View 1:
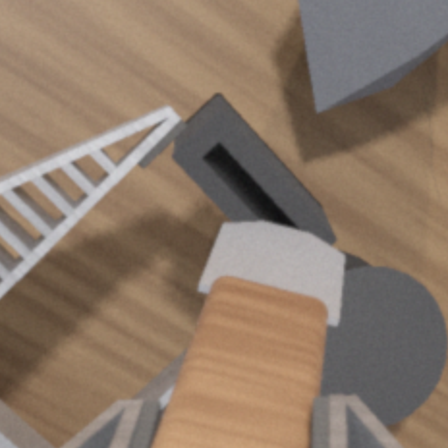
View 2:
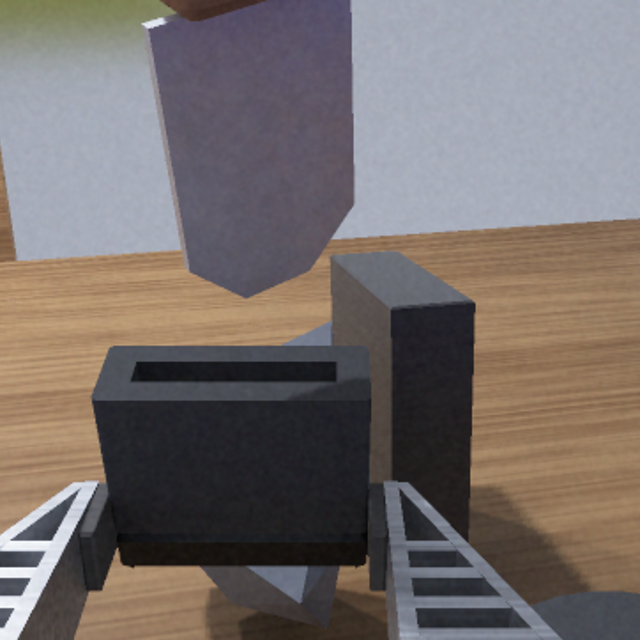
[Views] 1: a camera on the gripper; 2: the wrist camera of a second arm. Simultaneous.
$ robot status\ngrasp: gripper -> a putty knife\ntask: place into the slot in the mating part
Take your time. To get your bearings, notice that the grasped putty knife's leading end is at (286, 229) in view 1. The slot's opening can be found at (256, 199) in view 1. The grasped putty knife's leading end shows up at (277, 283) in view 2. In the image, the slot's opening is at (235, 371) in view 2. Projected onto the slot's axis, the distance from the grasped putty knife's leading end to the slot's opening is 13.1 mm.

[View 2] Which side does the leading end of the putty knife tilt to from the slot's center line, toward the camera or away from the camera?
away
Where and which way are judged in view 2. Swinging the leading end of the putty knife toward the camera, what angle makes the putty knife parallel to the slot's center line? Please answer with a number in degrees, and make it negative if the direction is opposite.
+10
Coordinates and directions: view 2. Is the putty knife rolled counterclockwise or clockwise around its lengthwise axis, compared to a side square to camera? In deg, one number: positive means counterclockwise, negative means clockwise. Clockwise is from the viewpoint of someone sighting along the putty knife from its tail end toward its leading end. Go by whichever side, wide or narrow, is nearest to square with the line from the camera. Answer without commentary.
+29
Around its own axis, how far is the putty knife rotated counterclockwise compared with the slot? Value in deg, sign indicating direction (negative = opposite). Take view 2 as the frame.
+35
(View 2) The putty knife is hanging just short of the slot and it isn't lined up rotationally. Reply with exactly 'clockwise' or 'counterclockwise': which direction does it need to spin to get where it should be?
clockwise
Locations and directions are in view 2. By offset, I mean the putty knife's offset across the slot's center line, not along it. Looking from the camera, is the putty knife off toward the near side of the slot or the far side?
Far side
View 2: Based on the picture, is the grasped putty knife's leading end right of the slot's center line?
yes
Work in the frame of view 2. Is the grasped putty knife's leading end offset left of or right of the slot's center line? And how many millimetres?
6.5 mm right
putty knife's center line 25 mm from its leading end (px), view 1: (275, 275)
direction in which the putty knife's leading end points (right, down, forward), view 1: [0.08, -0.47, 0.88]
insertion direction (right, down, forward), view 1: [-0.08, -0.38, 0.92]
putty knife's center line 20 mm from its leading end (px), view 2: (265, 151)
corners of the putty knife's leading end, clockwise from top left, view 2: (243, 296), (306, 268), (309, 270), (246, 298)
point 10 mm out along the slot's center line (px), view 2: (230, 309)
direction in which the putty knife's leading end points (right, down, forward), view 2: [0.03, 0.69, 0.72]
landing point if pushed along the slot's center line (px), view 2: (280, 364)
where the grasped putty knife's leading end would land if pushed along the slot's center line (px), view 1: (282, 214)
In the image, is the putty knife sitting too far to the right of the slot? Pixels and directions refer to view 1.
Yes
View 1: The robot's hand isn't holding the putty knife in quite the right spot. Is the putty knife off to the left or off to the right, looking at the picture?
It's off to the right.
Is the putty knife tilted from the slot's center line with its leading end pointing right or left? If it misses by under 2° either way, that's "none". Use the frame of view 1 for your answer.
right
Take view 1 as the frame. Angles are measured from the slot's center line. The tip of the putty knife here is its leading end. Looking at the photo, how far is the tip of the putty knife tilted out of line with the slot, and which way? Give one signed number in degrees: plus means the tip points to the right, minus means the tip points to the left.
9°
